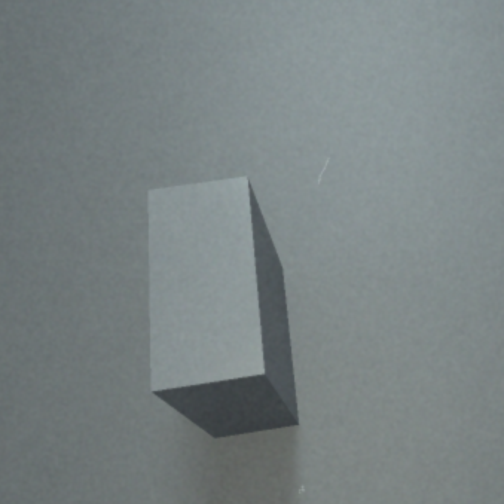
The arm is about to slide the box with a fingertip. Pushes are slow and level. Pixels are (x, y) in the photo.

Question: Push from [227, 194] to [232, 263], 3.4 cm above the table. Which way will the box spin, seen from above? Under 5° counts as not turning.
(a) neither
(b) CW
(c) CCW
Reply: a
